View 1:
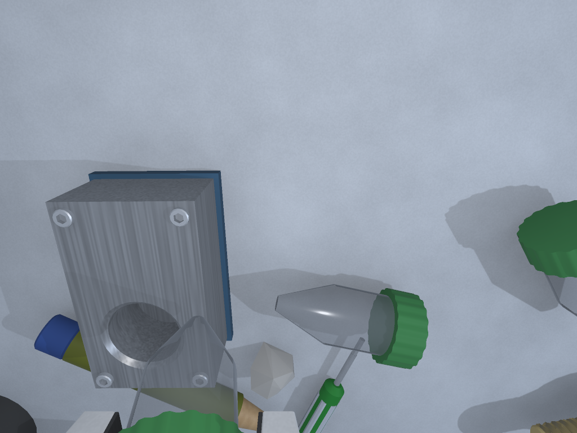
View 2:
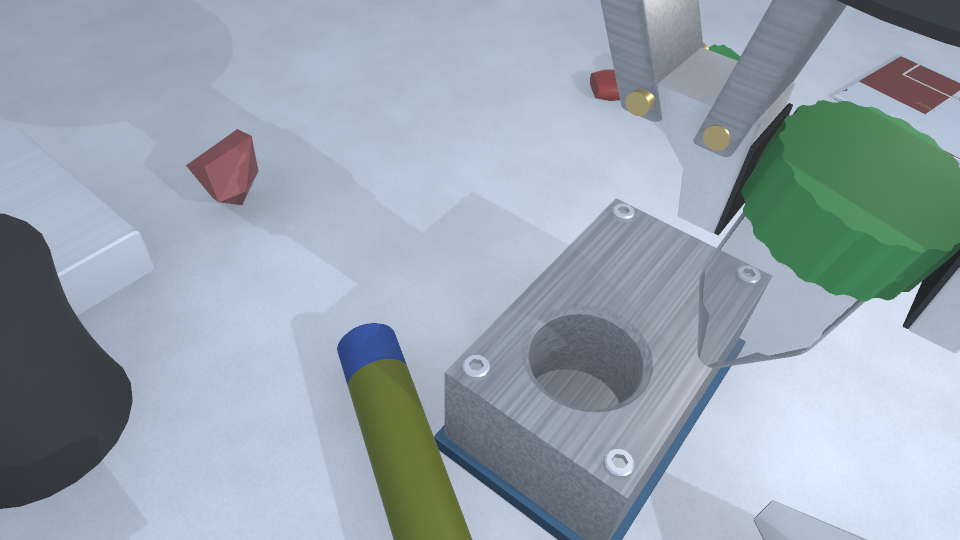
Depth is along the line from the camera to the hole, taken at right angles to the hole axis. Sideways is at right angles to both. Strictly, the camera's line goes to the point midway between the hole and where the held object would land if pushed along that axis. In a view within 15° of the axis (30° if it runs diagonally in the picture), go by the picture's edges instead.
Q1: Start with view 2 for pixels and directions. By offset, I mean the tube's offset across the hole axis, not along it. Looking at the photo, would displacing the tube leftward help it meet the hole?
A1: Yes

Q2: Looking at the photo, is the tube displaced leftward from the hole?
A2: No

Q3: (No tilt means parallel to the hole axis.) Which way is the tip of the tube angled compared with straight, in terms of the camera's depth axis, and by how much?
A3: Away from the camera, 3°

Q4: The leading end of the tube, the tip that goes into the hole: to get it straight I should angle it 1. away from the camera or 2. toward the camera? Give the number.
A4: 2

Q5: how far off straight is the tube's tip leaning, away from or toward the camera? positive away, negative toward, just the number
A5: +3°

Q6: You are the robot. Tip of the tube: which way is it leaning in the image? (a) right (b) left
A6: b

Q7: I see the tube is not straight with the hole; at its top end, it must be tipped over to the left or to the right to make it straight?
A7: It must be tipped to the left.

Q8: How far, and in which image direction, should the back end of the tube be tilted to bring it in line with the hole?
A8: 9° to the left
